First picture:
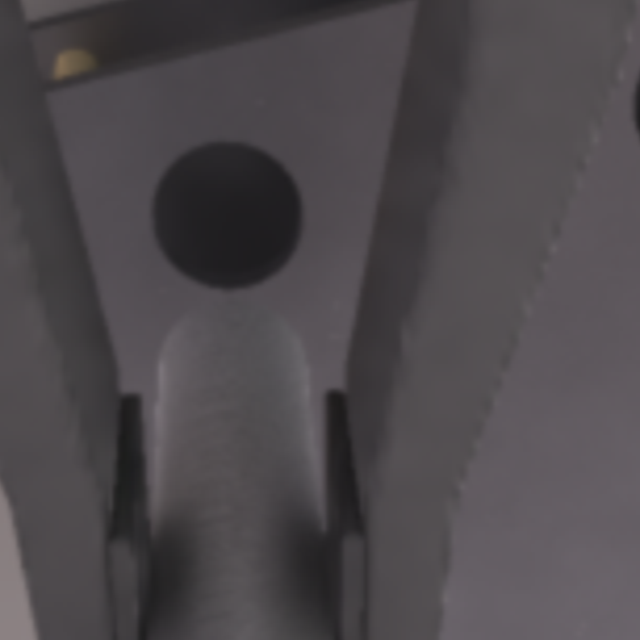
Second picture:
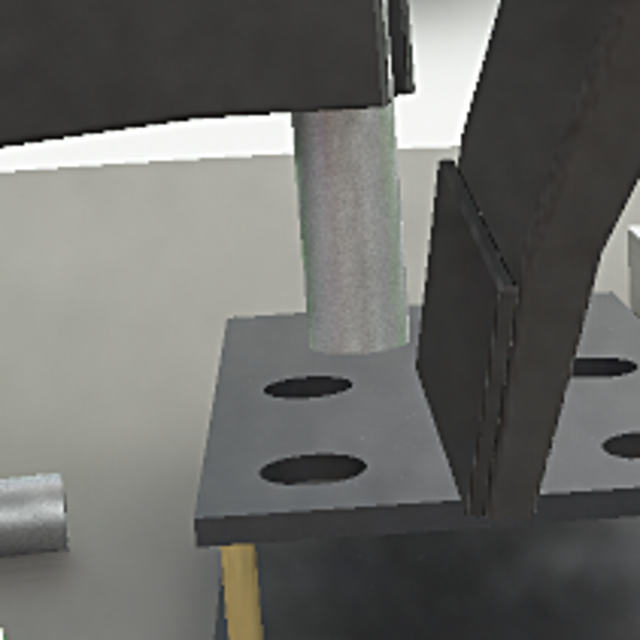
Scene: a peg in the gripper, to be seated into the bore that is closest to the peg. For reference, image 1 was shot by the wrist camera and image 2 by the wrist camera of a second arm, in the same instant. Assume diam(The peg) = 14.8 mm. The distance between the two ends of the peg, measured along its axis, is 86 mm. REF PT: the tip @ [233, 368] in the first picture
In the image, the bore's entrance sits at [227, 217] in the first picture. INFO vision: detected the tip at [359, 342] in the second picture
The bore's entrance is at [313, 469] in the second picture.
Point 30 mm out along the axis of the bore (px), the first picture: [230, 335]
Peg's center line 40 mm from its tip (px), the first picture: [238, 576]
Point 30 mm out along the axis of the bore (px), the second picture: [298, 272]
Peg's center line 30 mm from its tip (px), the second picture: [344, 137]
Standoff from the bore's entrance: 19.3 mm
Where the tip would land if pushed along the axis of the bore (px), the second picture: [368, 468]
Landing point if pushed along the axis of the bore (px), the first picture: [231, 292]

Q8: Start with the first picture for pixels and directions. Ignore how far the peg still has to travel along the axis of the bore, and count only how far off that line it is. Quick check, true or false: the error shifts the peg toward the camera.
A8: False

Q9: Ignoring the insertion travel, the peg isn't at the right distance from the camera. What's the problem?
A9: It's too far from the camera.

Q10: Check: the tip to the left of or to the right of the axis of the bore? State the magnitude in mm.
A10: Right, 0.1 mm

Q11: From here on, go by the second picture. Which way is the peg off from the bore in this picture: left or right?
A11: right

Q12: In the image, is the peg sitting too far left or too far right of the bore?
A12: Right
